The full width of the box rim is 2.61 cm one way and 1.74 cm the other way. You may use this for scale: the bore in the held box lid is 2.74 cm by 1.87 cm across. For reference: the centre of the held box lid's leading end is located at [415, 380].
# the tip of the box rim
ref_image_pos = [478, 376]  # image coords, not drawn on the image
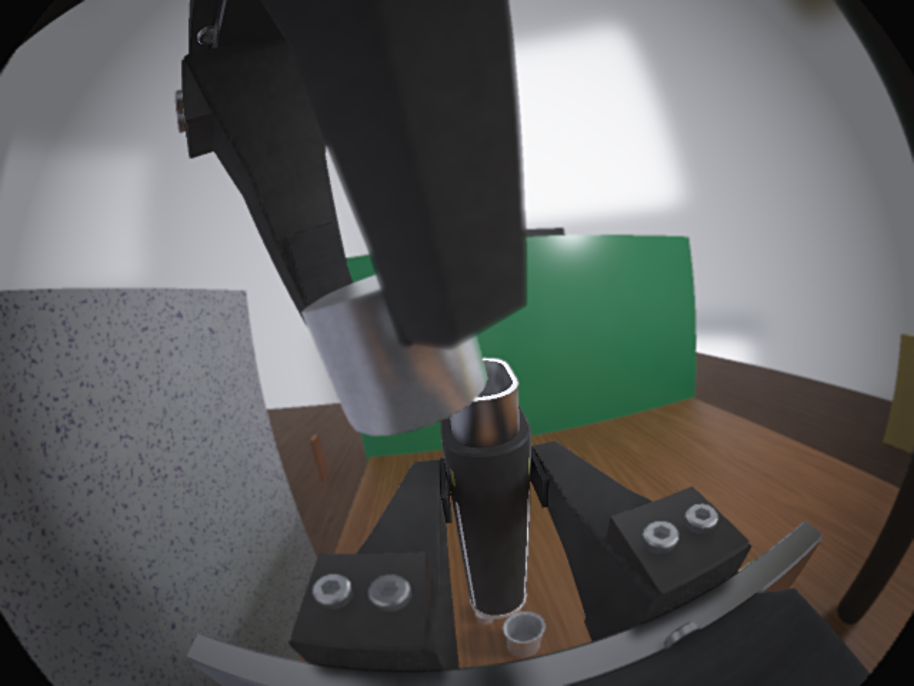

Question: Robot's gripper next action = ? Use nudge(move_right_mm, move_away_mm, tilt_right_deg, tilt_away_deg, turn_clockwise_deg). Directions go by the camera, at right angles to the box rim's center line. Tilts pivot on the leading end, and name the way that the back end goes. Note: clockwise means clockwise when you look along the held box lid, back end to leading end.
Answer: nudge(12.4, 29.4, 10, 1, 6)
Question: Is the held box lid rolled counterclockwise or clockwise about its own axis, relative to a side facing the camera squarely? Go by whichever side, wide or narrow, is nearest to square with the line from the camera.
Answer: clockwise
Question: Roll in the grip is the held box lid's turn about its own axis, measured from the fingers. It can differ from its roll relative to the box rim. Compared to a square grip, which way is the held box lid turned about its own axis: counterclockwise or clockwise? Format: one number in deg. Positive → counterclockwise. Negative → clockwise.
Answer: -32
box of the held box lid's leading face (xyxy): [350, 344, 488, 436]
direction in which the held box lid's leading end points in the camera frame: [0.27, 0.91, 0.32]
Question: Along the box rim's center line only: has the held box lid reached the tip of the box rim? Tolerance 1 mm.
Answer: no
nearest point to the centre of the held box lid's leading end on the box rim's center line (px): [474, 325]
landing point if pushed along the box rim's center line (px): [427, 450]
